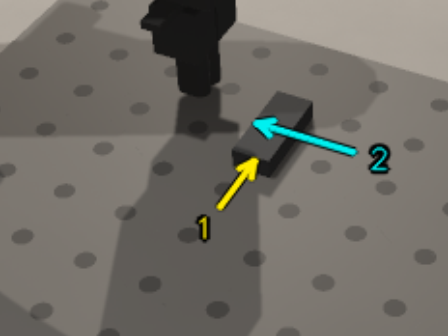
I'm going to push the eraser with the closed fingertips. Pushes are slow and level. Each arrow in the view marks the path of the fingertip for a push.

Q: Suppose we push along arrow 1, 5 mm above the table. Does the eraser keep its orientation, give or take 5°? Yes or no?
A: Yes
